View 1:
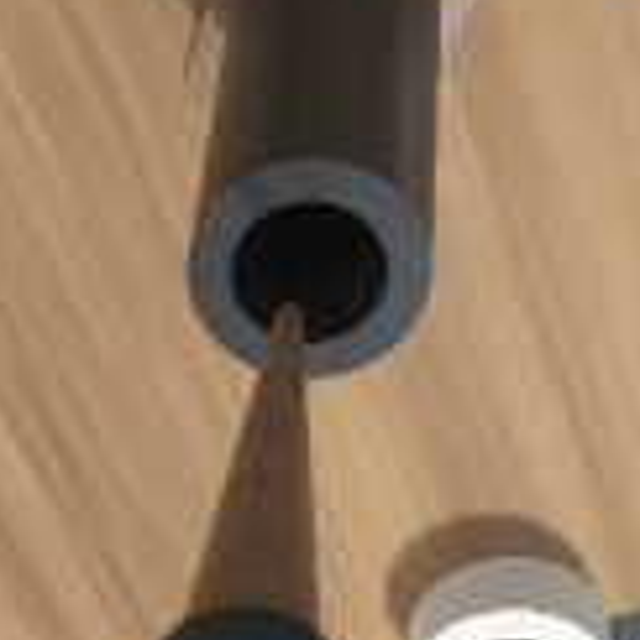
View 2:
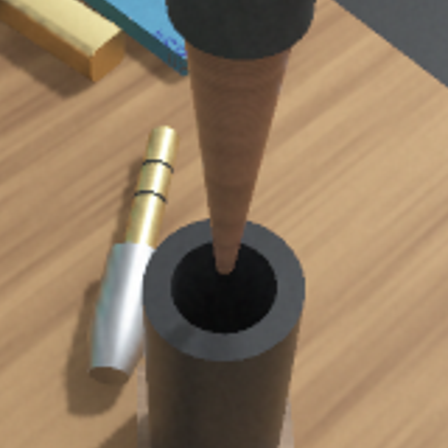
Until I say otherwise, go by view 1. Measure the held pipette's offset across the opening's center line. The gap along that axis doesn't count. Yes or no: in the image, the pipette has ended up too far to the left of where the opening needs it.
Yes
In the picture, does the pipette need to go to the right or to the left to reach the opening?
It needs to go to the right.
